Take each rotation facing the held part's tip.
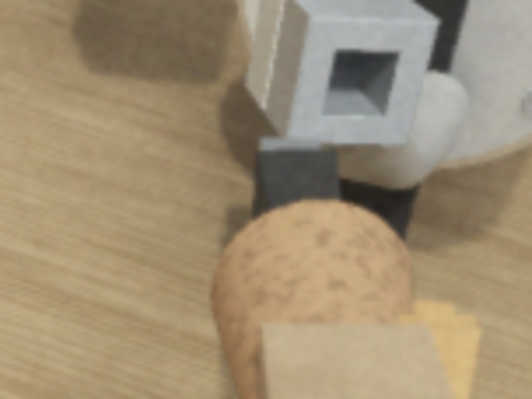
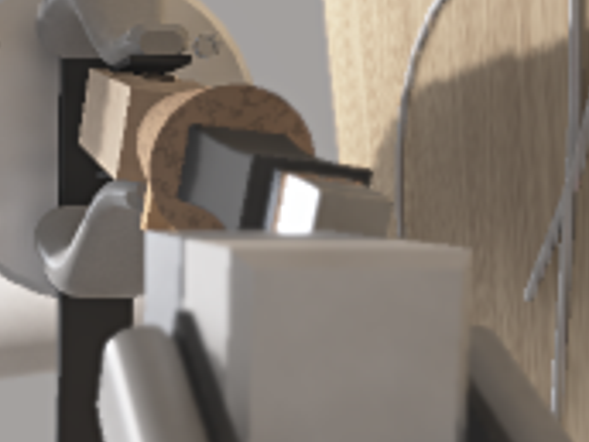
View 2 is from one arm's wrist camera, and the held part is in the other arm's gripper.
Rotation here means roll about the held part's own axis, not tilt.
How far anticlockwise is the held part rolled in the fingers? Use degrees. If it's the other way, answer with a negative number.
-7
